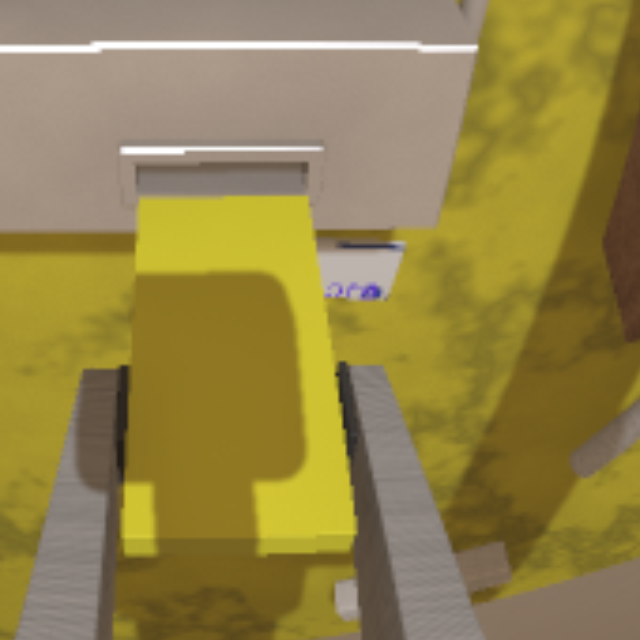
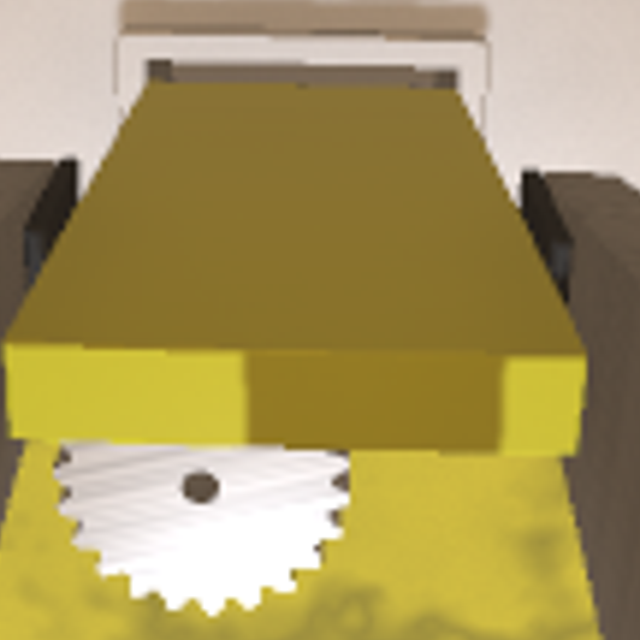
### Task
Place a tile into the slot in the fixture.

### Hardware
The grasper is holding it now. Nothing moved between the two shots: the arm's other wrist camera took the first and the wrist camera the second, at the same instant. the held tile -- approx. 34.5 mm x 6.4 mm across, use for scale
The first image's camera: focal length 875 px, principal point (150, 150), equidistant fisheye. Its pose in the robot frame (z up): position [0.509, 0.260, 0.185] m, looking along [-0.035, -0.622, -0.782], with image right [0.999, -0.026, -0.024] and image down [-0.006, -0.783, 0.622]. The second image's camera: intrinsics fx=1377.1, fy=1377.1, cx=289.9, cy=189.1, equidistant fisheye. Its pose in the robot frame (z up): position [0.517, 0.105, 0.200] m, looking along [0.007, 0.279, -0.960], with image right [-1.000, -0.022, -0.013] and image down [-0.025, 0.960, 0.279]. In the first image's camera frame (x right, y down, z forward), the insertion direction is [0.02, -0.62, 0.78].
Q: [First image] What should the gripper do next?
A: It's lined up and straight, so push it straight in.
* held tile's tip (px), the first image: (223, 207)
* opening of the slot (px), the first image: (221, 178)
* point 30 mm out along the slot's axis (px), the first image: (227, 282)
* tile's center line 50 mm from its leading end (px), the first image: (233, 409)
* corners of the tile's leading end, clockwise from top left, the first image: (138, 196), (307, 195), (304, 218), (139, 219)
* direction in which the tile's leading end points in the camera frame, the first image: [0.02, -0.62, 0.78]
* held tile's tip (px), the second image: (301, 112)
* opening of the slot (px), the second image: (301, 100)
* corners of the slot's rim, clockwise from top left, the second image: (145, 60), (460, 68), (456, 140), (145, 132)
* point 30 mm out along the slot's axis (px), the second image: (300, 167)
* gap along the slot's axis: 8.7 mm
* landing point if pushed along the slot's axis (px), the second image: (301, 96)
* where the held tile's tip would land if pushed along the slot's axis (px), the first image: (221, 180)
